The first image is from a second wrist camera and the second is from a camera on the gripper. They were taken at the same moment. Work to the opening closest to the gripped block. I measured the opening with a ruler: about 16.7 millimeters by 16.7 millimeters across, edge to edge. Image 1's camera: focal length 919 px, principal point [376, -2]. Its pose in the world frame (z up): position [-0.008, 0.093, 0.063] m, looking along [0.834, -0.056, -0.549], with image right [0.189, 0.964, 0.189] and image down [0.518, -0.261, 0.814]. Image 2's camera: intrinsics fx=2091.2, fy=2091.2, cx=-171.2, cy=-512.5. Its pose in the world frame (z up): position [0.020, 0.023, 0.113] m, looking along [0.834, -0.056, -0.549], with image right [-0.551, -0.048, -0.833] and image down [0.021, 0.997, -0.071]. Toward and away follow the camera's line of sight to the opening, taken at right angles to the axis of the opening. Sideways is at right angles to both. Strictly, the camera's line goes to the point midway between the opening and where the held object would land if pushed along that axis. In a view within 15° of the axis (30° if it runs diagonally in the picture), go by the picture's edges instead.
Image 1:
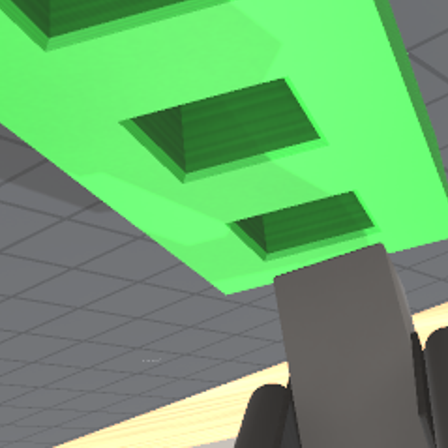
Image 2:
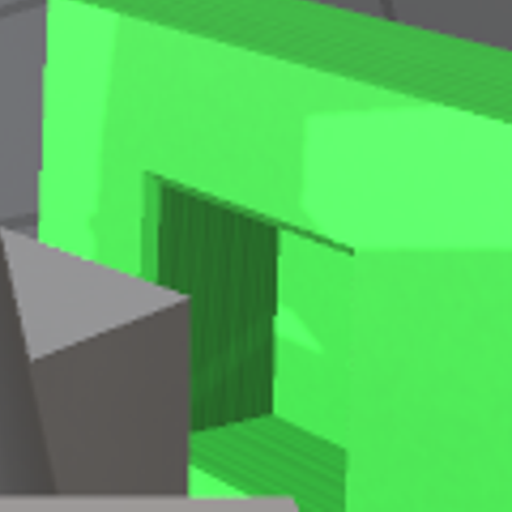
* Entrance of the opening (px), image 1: [307, 228]
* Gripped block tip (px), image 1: [340, 280]
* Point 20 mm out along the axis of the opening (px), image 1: [330, 375]
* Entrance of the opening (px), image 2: [237, 356]
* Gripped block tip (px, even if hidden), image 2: [96, 384]
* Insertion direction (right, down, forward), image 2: [0.83, 0.07, 0.55]
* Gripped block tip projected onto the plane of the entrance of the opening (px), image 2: [175, 367]
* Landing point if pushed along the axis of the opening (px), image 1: [333, 235]
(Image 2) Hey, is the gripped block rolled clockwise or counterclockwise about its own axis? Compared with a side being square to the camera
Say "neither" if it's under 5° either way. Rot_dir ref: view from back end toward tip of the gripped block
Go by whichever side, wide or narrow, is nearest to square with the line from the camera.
Clockwise
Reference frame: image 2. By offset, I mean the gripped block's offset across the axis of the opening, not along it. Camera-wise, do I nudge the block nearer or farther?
nearer
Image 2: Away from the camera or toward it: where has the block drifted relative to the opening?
Away from it
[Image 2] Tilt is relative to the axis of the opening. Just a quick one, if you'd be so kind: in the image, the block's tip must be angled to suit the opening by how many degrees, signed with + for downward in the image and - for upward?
+7.0°
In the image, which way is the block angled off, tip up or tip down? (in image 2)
Tip up
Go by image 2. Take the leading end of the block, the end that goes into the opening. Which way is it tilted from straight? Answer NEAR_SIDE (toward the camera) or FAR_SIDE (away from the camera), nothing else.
FAR_SIDE
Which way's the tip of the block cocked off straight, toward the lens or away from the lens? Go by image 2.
Away
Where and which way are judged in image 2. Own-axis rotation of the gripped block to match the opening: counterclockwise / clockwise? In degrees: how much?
Counterclockwise, 0.9°
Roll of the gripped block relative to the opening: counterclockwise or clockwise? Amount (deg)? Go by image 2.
Clockwise, 0.9°
